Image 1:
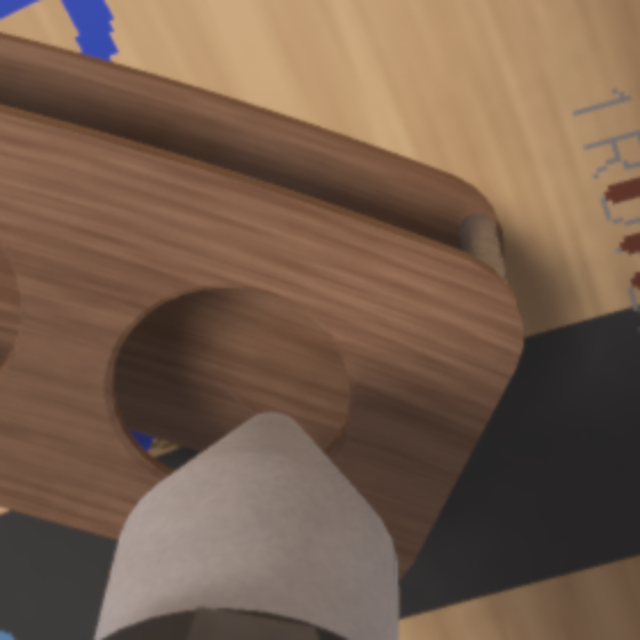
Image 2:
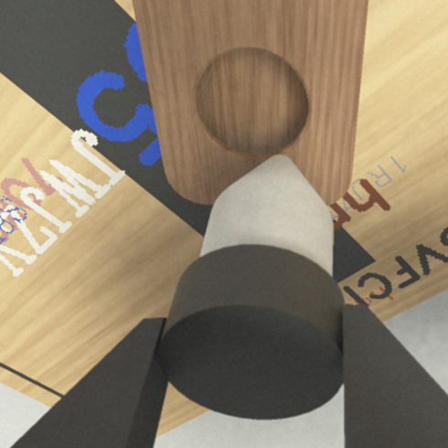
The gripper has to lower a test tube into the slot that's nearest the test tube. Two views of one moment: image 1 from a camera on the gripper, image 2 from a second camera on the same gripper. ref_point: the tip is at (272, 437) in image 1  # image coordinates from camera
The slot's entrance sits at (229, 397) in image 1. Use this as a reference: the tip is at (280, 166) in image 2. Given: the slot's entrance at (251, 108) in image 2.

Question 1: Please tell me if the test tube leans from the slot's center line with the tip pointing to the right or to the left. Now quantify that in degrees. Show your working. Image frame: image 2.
Tip at (280, 166)
50 mm back along its center line: (259, 318)
If it were straight, that would be at (262, 317)
The difference has a component of 3.4 px to the left
At about 5.44 px/mm, that's 3.4 / 5.44 = 0.6 mm
Its rear end leans asin(0.6 / 50) = 1° that way, so its tip points to the right
So: 1° right
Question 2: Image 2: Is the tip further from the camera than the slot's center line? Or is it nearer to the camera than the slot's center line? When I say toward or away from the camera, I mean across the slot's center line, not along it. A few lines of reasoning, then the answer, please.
Image 2: tip at (280, 166), slot at (251, 108)
Image 1: tip at (272, 437), slot at (229, 397)
Let g be the gap along the axis, d the offset away from image 2's camera, and s the offset to the right in image 2
s ≈ 9.3 mm
In image 2 it looks 11.2 mm out along the axis: 0.47 g + 0.88 d - 0.06 s = 11.2
In image 1 it looks 5.3 mm across the axis (right is positive): 0.95 d + 0.33 s = 5.3
Solving: g = 20.6 mm, d = 2.3 mm
So: Further
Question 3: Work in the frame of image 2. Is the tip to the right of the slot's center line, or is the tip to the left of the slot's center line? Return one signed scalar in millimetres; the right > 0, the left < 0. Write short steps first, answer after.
Tip at (280, 166), slot at (251, 108)
Gap along the axis ≈ 20.6 mm
Pushed straight in, it lands at (285, 123)
Its miss has a component of 35.4 px to the right
Scale that way ≈ 3.79 px/mm
Offset = 35.4 / 3.79 = 9.3 mm
So: 9.3
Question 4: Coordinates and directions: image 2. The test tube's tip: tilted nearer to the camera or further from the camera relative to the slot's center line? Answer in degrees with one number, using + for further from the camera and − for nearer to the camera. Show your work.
If it were straight, the test tube would be seen about 33° from end-on
It's seen about 33° from end-on
Its rear end leans 33 - 33 = 0°
So: 0
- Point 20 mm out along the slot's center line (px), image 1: (213, 486)
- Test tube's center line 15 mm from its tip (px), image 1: (262, 518)
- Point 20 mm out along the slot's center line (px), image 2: (243, 149)
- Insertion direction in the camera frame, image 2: [0.05, -0.75, 0.66]
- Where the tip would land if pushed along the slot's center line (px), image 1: (283, 349)
